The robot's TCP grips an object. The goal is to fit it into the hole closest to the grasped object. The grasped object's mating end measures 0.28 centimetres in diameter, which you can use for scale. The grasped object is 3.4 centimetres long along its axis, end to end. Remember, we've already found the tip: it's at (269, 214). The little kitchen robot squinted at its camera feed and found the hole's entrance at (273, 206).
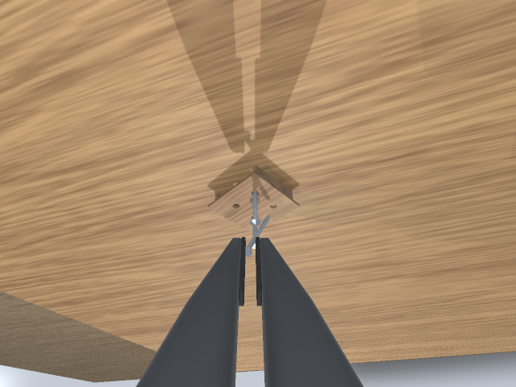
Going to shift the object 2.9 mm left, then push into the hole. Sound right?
Not yet. That move goes the wrong way. Tilt the object's back end 24° right and 13° farther from the camera, pivoting on its tip. Shift the object 2.9 mm right. Then guide it straight in.

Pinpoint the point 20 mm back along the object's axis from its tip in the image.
(256, 235)

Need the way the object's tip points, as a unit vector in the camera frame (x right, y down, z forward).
[0.41, -0.52, 0.75]

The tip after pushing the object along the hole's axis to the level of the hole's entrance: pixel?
(269, 206)
